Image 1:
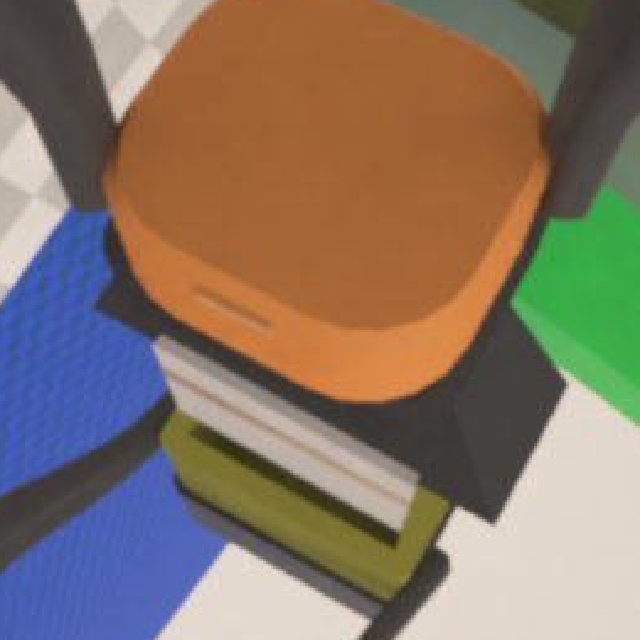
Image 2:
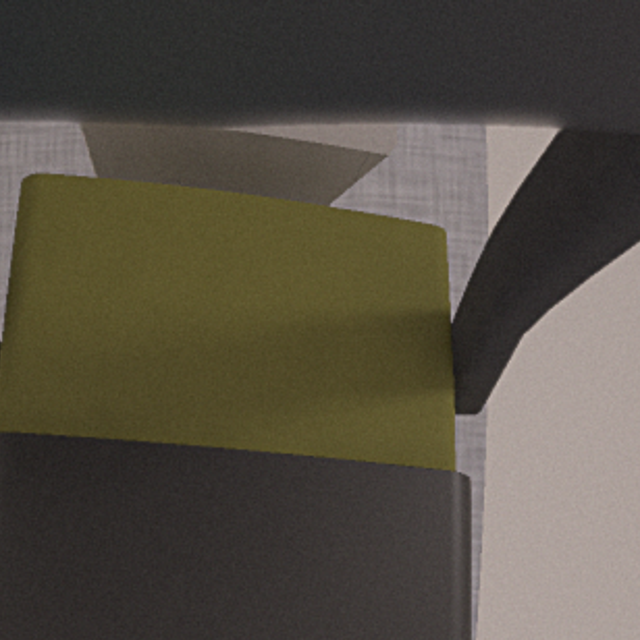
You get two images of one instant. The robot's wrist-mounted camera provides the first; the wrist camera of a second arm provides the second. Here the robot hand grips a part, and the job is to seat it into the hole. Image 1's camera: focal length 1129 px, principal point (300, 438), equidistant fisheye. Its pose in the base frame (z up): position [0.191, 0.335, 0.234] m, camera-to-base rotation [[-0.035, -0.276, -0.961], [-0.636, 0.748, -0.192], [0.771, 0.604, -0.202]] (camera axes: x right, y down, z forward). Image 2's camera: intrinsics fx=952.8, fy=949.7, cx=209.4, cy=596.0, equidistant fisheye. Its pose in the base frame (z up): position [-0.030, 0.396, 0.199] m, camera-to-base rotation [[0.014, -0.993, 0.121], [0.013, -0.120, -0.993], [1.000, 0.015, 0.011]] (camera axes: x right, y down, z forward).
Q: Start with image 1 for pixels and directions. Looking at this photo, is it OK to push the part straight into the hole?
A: Yes. It's lined up and straight, so push it straight in.
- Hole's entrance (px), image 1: (327, 427)
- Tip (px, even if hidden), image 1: (327, 405)
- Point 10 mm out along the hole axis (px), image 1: (328, 409)
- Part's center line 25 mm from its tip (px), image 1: (328, 348)
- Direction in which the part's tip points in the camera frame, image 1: [0.02, 0.26, 0.96]
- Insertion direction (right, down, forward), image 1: [0.02, 0.26, 0.96]
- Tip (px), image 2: (218, 180)
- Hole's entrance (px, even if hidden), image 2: (217, 261)
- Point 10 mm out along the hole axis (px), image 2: (220, 188)
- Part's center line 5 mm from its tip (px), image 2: (219, 147)
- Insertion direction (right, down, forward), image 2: [-0.04, 0.99, -0.12]
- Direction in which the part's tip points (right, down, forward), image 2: [-0.03, 0.99, -0.12]
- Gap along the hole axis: 11.2 mm
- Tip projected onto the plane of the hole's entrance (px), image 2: (215, 261)
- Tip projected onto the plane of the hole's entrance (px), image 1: (327, 426)
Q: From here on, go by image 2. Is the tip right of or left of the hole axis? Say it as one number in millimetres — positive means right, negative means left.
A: -0.2
